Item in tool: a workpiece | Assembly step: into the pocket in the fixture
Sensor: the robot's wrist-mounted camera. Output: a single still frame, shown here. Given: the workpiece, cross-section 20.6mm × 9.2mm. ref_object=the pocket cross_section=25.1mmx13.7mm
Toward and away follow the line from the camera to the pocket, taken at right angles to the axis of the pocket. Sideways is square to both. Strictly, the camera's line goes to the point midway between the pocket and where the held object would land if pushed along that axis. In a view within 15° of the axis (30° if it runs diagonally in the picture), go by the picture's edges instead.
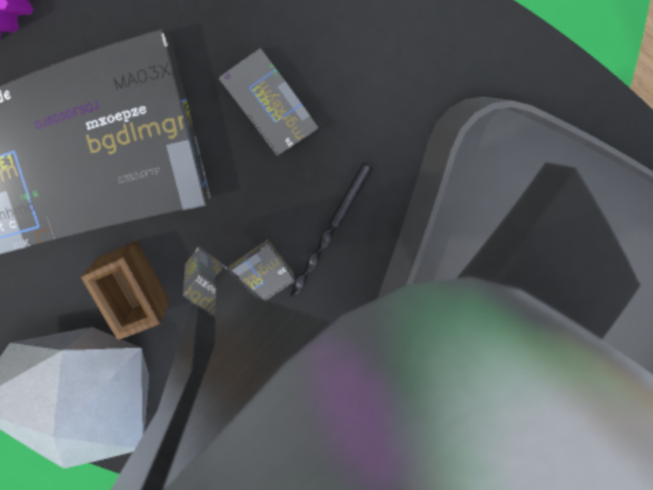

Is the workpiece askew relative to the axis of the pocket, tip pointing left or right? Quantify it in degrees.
4° left
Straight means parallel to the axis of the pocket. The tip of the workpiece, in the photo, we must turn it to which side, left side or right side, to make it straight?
right
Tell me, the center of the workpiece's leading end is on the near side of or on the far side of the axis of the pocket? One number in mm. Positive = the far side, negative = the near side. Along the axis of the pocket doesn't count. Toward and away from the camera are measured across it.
-32.6
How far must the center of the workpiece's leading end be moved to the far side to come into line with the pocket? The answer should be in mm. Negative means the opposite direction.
32.6
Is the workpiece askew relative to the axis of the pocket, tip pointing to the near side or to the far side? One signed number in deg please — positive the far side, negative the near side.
9
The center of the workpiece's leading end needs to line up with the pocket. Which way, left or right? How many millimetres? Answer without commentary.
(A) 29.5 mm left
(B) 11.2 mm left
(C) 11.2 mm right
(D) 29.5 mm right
A
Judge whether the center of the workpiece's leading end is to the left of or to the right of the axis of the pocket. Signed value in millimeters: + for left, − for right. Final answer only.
-29.5
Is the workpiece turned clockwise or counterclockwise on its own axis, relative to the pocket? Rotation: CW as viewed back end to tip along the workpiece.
counterclockwise
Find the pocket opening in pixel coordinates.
(120, 300)
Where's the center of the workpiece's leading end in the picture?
(212, 269)
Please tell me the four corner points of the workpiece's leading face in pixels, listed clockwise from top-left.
(198, 246), (238, 275), (225, 292), (185, 263)
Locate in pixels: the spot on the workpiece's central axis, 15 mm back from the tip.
(213, 280)
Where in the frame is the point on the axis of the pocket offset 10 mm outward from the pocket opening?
(113, 311)
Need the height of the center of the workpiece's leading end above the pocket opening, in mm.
1.3
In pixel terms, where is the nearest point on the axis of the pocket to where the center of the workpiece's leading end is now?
(119, 302)
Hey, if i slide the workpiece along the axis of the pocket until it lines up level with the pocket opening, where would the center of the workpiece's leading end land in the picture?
(212, 268)
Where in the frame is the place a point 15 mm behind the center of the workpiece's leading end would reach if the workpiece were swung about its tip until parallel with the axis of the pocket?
(208, 284)
